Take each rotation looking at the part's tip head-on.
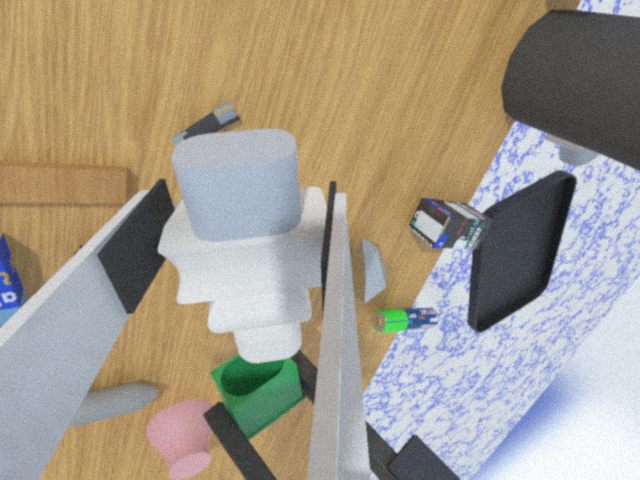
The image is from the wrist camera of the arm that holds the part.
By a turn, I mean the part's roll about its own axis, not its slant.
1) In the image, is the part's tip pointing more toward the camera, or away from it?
Away

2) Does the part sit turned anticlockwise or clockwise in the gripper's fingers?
Clockwise

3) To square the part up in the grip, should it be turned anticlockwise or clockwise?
Anticlockwise
